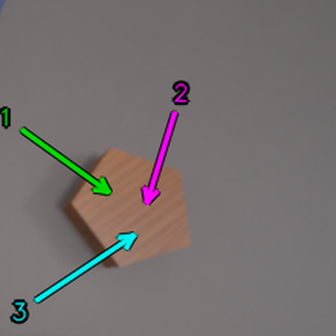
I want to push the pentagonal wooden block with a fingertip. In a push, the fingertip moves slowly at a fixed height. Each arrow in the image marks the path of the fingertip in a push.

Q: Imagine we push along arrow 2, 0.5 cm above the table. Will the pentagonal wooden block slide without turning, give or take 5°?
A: No.
